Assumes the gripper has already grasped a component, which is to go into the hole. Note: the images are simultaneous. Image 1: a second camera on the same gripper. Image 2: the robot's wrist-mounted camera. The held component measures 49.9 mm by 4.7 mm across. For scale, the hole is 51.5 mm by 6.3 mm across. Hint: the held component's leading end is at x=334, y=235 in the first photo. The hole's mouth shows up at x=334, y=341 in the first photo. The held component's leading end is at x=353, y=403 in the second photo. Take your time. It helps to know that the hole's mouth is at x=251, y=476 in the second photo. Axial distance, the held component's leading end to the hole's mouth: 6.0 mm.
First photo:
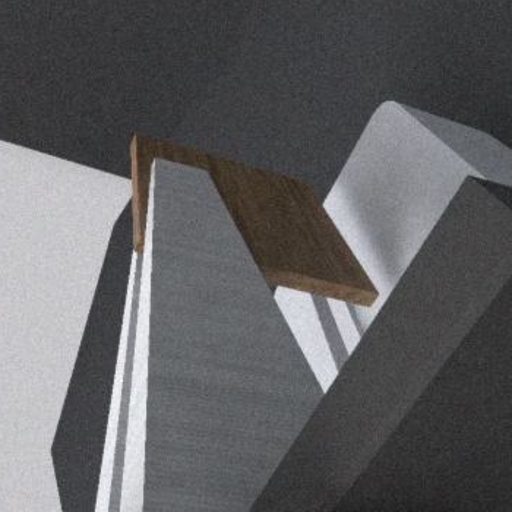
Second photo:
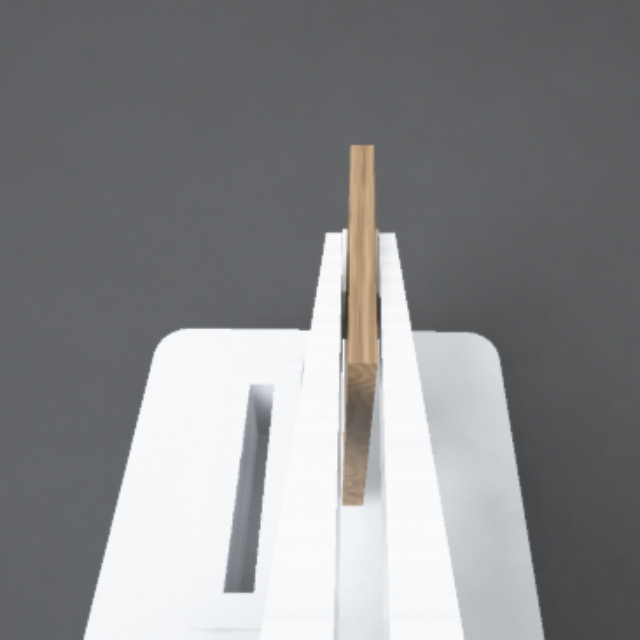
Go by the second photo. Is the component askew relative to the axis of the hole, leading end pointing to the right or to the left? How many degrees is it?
left, 0.4 deg

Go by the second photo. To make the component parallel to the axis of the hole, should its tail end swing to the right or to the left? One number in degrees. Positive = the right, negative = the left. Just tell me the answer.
-0.4

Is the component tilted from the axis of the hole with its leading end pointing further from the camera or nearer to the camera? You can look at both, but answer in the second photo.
further

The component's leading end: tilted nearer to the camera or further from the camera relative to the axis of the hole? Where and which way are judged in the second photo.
further

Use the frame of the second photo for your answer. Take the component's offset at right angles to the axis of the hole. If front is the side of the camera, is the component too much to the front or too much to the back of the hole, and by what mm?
Too much to the back, 13.3 mm.

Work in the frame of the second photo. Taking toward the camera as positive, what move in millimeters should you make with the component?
13.3 mm
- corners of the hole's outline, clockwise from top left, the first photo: x=314, y=269, x=375, y=425, x=363, y=441, x=306, y=283
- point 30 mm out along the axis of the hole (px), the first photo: x=236, y=313
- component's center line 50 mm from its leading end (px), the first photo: x=178, y=193
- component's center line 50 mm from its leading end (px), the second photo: x=360, y=282
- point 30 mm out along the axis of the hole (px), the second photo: x=239, y=404
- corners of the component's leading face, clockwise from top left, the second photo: x=345, y=317, x=362, y=317, x=363, y=506, x=341, y=506
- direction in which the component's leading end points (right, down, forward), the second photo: [-0.03, 0.65, 0.76]
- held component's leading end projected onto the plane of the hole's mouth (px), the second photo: x=352, y=416
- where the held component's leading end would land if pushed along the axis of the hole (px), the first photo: x=353, y=241
